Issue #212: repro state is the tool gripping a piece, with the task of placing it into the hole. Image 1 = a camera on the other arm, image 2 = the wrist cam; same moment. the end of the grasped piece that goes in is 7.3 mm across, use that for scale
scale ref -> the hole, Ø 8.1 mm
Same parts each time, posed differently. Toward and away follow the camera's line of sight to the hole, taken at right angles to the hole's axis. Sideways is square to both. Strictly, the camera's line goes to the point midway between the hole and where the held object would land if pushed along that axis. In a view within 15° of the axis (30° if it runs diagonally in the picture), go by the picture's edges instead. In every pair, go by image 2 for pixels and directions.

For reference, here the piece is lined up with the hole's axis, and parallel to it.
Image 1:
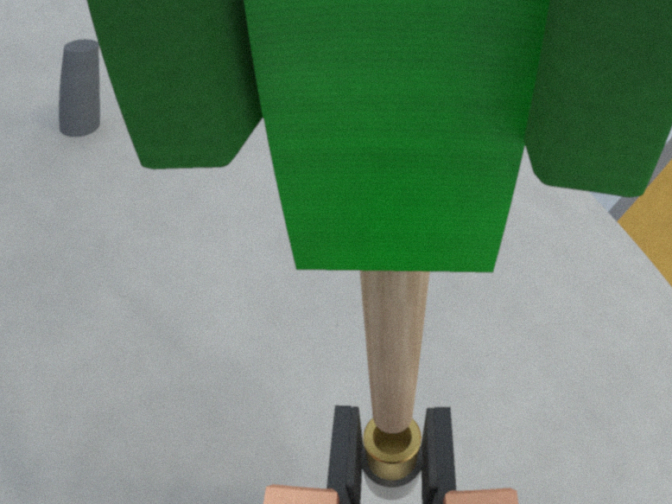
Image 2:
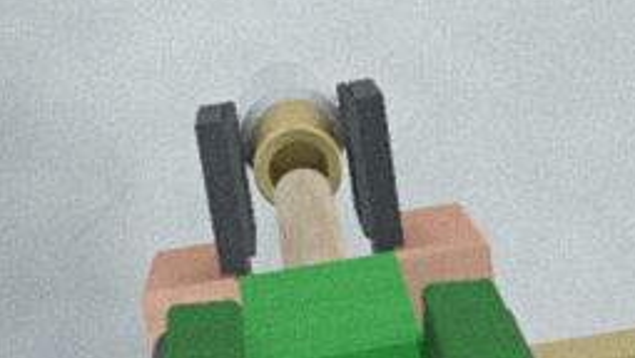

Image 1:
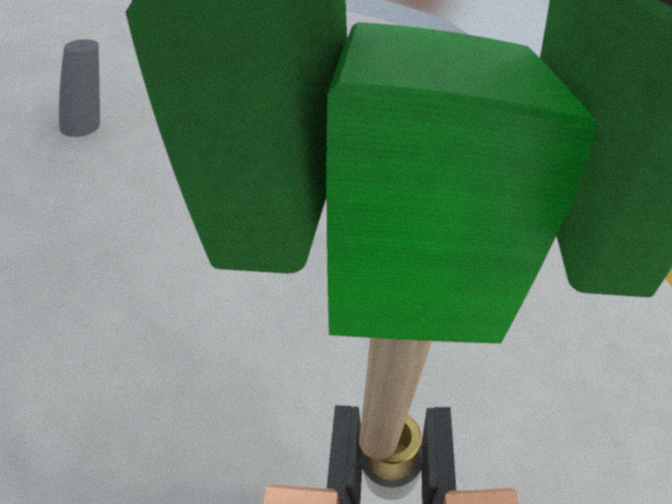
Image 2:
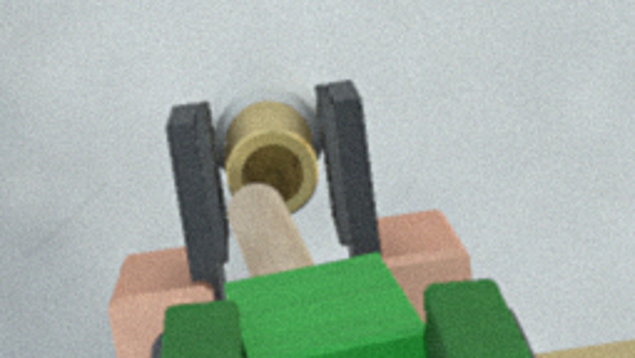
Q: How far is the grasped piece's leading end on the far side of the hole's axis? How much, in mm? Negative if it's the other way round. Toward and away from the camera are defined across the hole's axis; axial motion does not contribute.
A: +3.1
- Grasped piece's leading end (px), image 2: (256, 212)
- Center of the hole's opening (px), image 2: (272, 175)
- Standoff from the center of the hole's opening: 5.1 mm

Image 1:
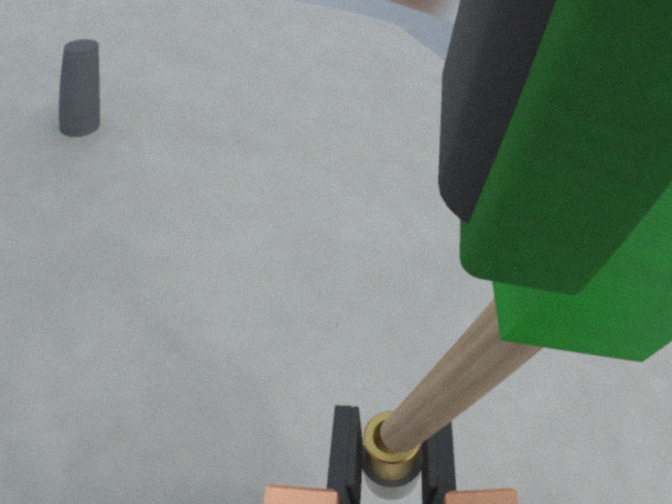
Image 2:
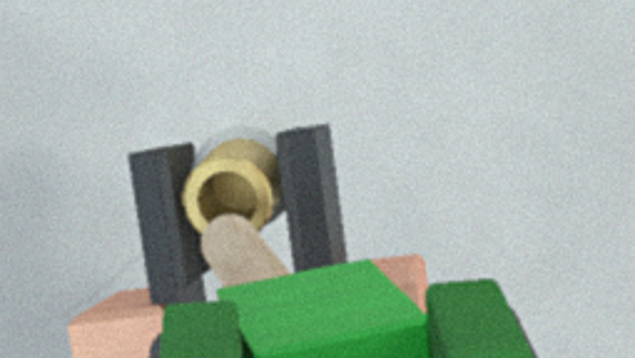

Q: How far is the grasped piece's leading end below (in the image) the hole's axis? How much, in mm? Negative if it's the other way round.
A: +3.1
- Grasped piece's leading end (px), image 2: (229, 242)
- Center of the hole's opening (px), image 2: (227, 201)
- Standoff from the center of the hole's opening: 11.1 mm

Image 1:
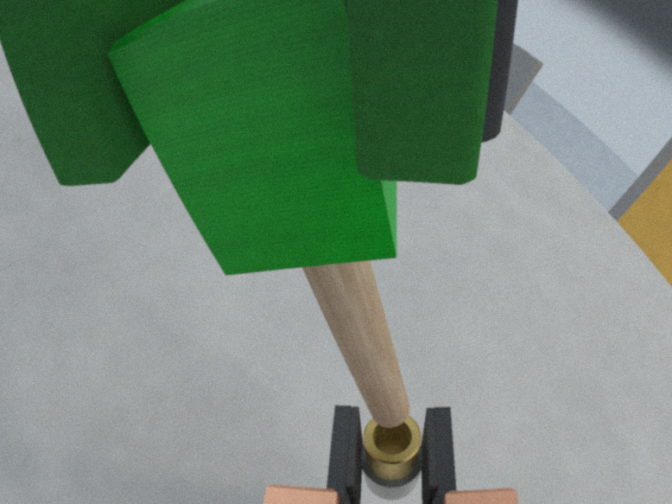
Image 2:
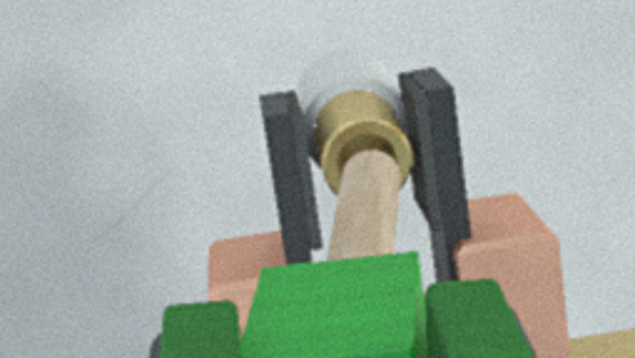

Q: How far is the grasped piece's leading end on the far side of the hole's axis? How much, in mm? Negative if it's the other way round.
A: -1.6
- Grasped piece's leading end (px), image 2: (371, 178)
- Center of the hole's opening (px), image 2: (367, 163)
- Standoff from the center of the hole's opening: 10.8 mm

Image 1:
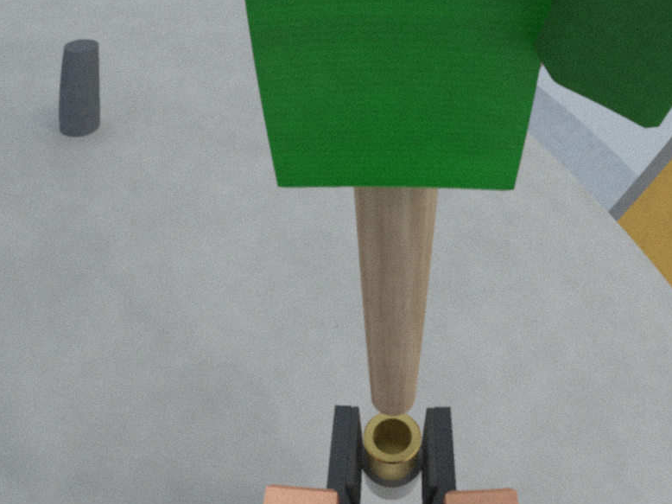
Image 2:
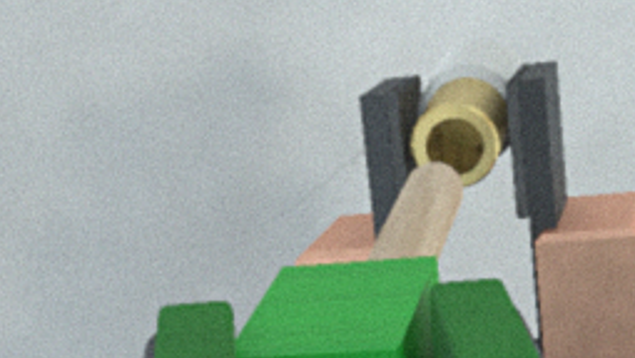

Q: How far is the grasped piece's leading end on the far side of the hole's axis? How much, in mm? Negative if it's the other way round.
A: -0.1
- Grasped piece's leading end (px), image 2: (434, 190)
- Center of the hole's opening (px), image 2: (454, 146)
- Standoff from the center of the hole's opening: 19.9 mm
